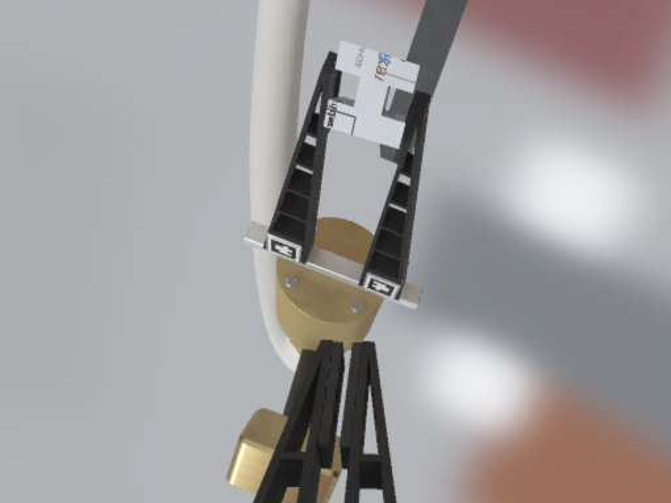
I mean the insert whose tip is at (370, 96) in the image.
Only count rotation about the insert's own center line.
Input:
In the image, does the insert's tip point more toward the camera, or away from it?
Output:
Toward
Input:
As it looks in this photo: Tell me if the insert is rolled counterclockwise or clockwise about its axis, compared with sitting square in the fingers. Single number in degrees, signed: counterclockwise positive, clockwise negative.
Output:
6
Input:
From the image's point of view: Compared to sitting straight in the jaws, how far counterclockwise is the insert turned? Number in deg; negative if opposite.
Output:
6
